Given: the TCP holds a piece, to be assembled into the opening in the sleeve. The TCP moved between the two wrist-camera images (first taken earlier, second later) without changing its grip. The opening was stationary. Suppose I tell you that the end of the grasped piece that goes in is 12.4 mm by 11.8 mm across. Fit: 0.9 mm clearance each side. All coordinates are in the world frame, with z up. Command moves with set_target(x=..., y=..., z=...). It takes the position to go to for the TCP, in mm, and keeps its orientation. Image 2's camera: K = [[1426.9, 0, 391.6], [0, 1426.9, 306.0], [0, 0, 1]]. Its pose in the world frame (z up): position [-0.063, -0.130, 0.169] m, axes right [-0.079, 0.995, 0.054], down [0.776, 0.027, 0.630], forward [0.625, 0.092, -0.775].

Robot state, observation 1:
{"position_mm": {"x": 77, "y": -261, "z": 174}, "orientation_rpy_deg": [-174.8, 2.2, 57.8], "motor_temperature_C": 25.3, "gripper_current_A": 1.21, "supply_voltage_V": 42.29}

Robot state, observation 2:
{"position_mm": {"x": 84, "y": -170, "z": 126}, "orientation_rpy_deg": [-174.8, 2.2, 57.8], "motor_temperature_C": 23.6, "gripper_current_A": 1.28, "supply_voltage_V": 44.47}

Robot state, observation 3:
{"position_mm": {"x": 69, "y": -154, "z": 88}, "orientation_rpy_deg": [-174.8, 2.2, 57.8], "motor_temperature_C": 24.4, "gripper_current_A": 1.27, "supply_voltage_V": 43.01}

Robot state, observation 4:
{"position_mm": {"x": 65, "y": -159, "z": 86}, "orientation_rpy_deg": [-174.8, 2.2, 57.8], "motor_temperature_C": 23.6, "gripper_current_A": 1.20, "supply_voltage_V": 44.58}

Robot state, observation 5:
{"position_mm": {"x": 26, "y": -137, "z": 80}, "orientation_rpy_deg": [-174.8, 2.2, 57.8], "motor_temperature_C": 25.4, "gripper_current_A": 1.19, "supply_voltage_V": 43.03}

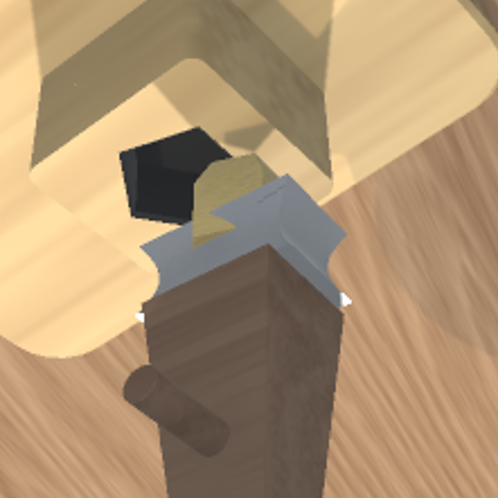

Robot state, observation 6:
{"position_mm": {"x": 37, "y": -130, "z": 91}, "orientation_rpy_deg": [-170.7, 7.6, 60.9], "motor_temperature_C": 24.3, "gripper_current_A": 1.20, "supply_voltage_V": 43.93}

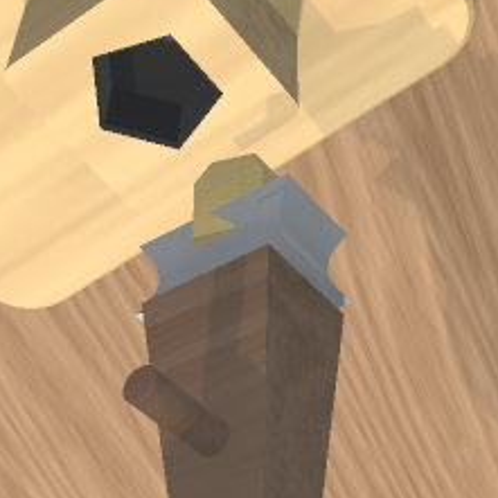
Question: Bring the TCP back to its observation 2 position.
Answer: set_target(x=84, y=-170, z=126)
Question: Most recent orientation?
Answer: [-170.7, 7.6, 60.9]
